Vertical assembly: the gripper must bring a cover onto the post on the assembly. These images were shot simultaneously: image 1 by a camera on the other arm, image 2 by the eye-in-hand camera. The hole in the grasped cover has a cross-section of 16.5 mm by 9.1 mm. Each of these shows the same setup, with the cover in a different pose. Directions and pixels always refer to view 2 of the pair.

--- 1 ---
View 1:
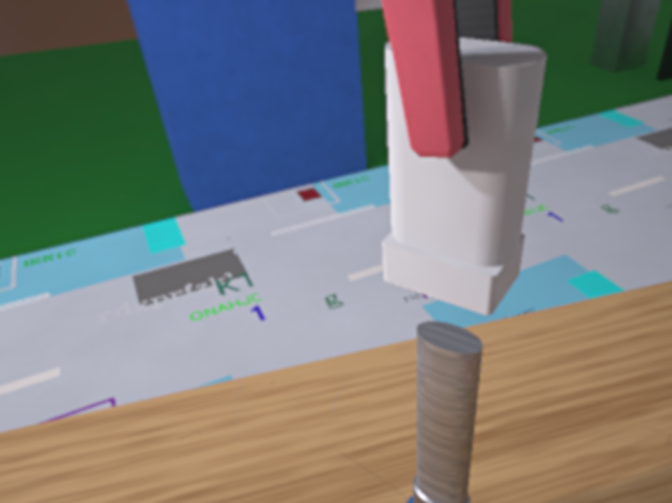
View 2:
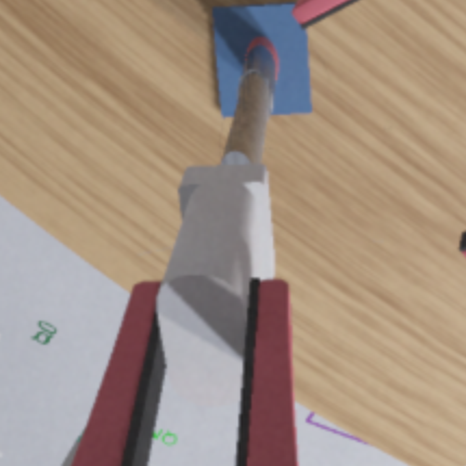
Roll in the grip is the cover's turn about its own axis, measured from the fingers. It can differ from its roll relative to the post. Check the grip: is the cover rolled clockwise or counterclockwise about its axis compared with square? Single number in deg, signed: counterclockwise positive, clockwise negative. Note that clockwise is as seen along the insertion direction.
0
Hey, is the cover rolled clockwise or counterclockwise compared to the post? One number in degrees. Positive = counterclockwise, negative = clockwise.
0
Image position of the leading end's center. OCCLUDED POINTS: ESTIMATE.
(230, 217)
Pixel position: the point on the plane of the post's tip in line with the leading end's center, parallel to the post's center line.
(237, 184)
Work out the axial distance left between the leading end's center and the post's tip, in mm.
16.1

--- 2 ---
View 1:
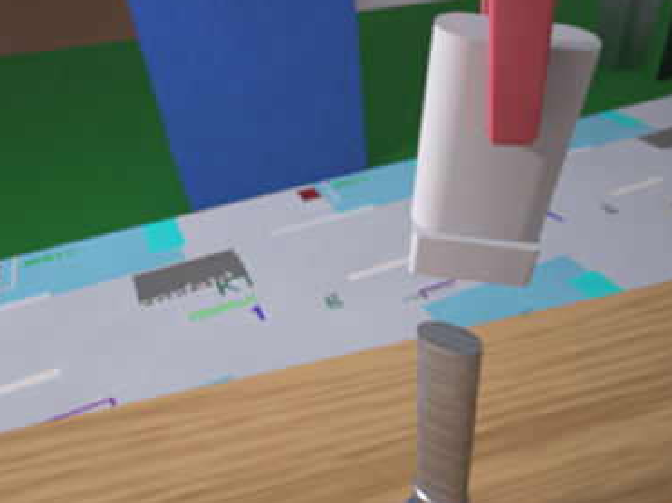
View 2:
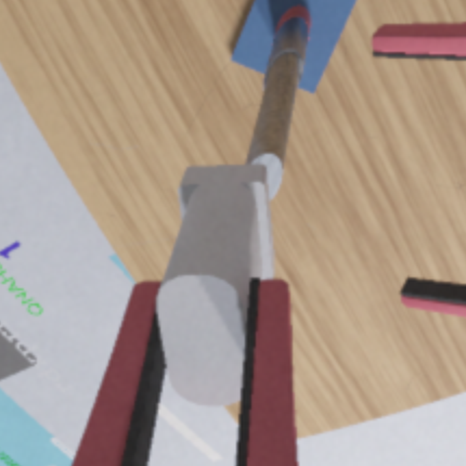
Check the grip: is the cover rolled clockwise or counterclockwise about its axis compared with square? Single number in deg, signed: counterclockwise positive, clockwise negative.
0
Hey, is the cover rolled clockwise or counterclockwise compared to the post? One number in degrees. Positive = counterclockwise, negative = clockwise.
26
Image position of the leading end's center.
(230, 217)
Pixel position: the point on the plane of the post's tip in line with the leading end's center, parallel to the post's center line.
(243, 170)
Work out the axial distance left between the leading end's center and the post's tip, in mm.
18.8
